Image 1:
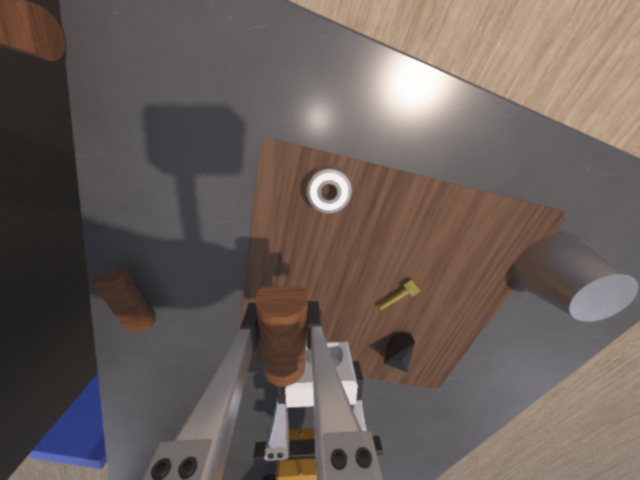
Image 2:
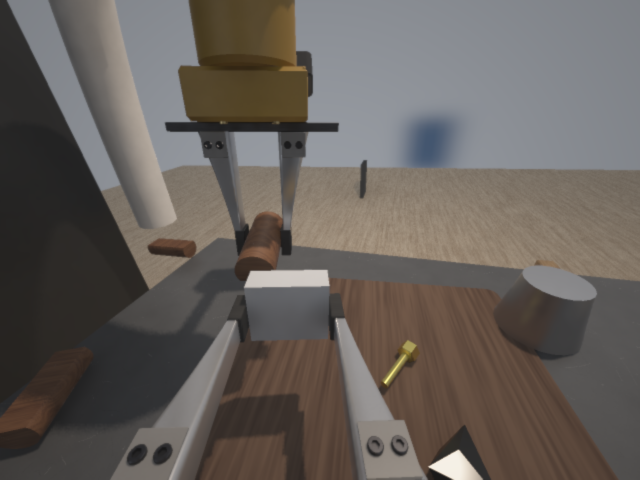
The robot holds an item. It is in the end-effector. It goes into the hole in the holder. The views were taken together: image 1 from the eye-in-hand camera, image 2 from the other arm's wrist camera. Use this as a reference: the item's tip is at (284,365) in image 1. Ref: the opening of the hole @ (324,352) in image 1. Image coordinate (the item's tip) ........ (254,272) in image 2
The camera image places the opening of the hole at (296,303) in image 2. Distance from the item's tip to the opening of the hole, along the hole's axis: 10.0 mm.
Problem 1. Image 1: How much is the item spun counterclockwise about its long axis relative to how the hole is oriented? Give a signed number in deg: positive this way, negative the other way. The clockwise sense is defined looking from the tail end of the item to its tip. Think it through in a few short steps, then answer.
Across its tip, its midline runs from (264,365) to (305,365)
Matched to the hole, that would run from (264,365) to (305,365)
So it's rolled about 0°
=> 0

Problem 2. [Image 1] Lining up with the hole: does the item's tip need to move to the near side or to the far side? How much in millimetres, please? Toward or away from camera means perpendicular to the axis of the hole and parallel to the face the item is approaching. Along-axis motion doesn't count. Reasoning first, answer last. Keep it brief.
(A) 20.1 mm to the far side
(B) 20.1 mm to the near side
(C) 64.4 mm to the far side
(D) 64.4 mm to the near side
Image 1: tip at (284,365), hole at (324,352)
Image 2: tip at (254,272), hole at (296,303)
Let g be the gap along the axis, d the offset away from image 1's camera, and s the offset to the right in image 1
s ≈ -29.6 mm
In image 1 it looks -9.4 mm out along the axis: 0.7 g + 0.71 d + 0.07 s = -9.4
In image 2 it looks 19.9 mm out along the axis: 0.61 g - 0.79 d + 0.07 s = 19.9
Solving: g = 9.9 mm, d = -20.1 mm
=> A

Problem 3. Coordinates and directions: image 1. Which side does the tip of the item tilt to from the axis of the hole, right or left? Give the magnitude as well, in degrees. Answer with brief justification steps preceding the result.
Tip at (284,365)
50 mm back along its center line: (282,317)
If it were straight, that would be at (281,306)
The difference has a component of 2.5 px right
At about 1.65 px/mm, that's 2.5 / 1.65 = 1.5 mm
Its tail end leans asin(1.5 / 50) = 2° that way, so its tip points left
=> left, 2°

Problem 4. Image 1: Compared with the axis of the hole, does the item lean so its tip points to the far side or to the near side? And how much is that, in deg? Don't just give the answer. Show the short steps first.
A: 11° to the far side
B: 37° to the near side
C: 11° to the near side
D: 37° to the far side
If it were straight, the item would be seen about 42° from end-on
It's seen about 31° from end-on
Its tail end leans 42 - 31 = 11° to the near side, so its tip points to the far side
=> A
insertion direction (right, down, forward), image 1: [-0.01, 0.92, 0.38]
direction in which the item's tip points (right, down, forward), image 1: [-0.04, 0.84, 0.54]
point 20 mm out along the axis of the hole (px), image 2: (297,287)
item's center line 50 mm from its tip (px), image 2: (266,234)
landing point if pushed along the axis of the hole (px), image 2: (251,280)
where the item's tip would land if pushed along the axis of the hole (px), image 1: (285,375)
